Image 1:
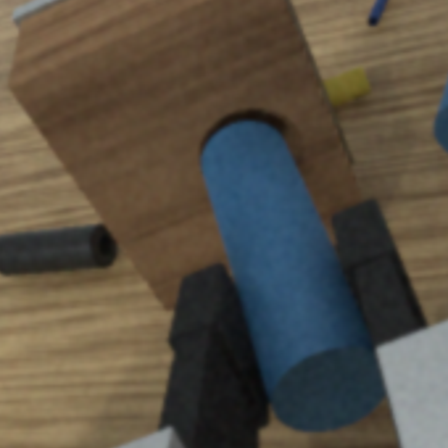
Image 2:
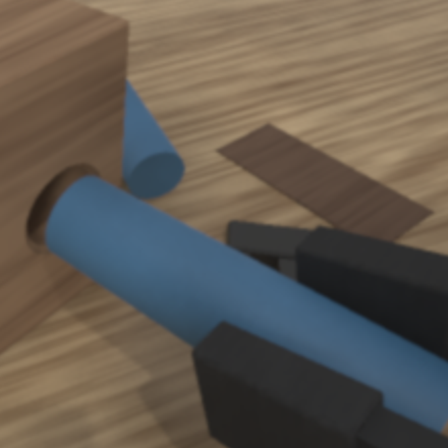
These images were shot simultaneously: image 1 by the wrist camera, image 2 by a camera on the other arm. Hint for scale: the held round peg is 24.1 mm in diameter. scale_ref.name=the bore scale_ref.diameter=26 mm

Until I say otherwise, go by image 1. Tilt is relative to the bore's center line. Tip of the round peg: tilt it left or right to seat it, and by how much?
Right by 5°
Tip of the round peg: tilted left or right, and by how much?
Left by 5°
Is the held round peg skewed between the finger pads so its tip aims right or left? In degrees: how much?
left, 5°
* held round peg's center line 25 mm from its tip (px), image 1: (264, 213)
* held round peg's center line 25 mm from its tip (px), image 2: (151, 261)
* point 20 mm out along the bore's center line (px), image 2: (116, 247)
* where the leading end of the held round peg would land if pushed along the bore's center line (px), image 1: (242, 148)
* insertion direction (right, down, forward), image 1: [-0.14, -0.65, 0.75]
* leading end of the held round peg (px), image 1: (244, 160)
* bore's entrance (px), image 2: (65, 210)
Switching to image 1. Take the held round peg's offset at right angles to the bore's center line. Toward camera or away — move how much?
3 mm away from the camera.
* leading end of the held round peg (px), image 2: (75, 215)
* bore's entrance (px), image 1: (251, 154)
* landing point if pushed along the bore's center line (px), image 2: (60, 205)
